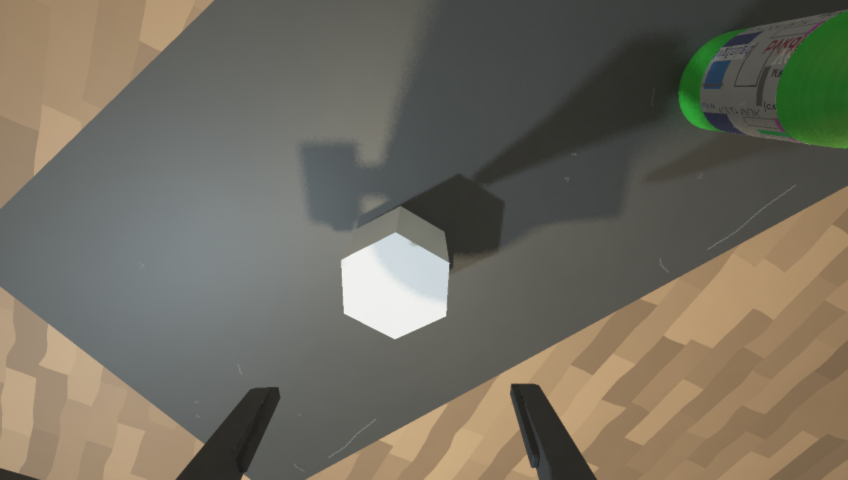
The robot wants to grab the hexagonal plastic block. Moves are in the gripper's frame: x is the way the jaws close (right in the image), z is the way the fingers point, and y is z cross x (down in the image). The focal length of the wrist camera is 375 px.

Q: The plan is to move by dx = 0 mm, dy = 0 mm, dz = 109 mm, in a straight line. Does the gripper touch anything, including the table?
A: Yes
